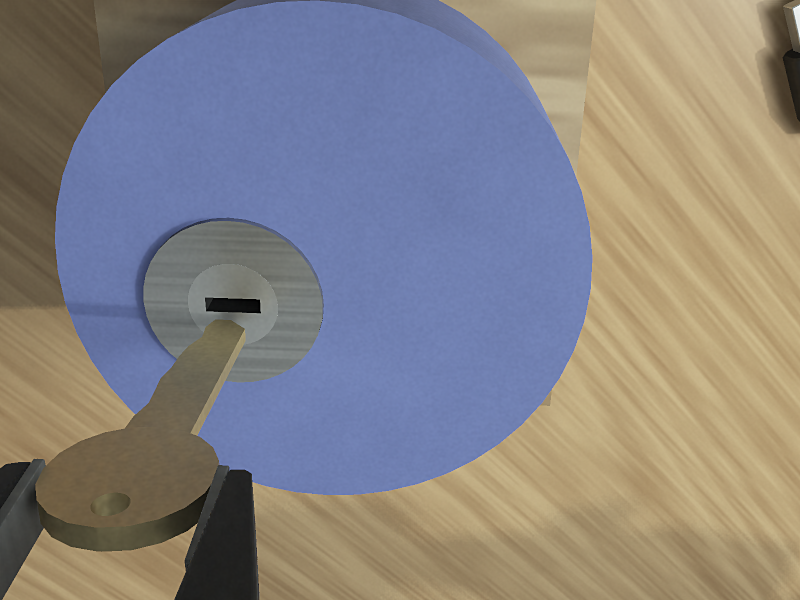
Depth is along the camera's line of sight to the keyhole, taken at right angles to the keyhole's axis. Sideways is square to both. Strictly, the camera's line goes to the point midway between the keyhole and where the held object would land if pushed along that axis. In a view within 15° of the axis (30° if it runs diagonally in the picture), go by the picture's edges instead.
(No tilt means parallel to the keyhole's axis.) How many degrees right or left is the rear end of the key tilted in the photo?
2° left.

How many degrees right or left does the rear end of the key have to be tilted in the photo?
2° right.

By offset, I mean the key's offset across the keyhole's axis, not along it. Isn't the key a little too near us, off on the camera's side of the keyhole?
No

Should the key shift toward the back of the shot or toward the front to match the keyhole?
Toward the front

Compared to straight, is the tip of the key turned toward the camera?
No

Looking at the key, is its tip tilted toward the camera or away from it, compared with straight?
away
